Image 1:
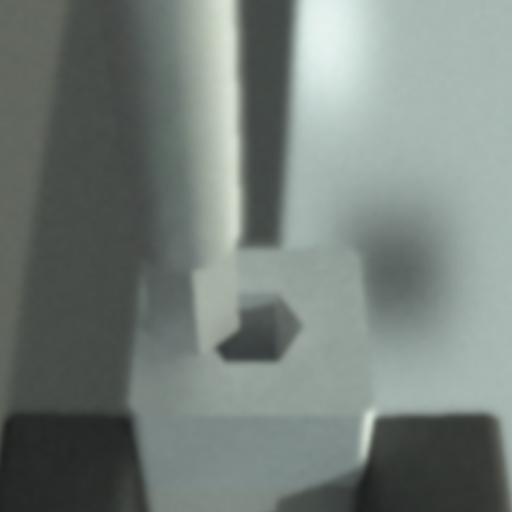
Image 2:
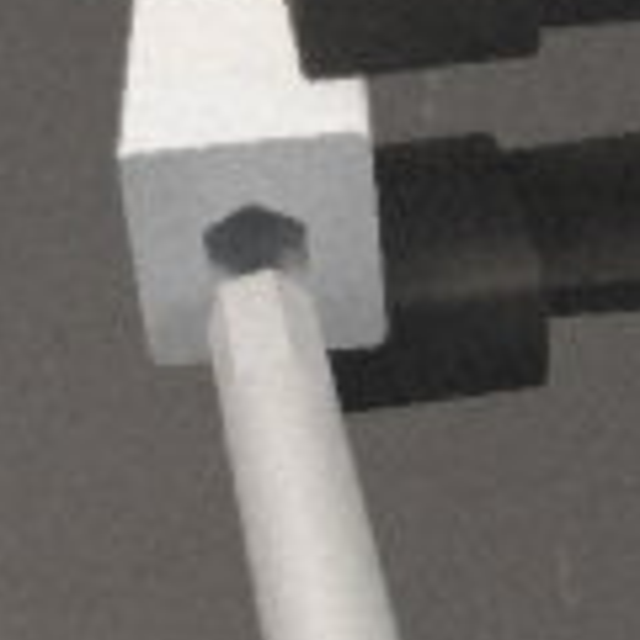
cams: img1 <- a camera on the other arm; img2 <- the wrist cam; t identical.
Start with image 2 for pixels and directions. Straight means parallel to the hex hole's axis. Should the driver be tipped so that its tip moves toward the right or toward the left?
Its tip should move toward the right.
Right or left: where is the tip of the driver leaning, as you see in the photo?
left
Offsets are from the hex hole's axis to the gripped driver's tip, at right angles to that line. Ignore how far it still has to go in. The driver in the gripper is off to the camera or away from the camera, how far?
Away from the camera, 4.0 mm.
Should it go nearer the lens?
Yes
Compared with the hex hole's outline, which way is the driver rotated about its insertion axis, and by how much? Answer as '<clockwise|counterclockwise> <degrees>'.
clockwise 19
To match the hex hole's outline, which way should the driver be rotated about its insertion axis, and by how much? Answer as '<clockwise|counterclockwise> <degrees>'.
counterclockwise 19
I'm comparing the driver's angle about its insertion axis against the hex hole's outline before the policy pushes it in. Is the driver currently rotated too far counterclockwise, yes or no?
No.
